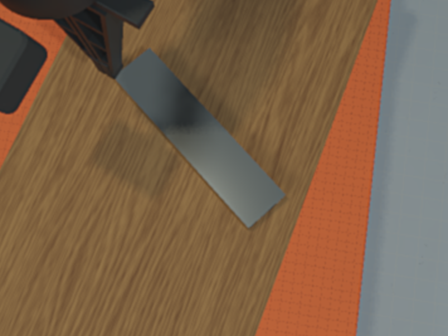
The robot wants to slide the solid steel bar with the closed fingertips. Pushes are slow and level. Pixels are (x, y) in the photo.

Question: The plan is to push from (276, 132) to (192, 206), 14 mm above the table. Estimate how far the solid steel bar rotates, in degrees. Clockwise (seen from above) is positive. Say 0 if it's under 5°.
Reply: 39
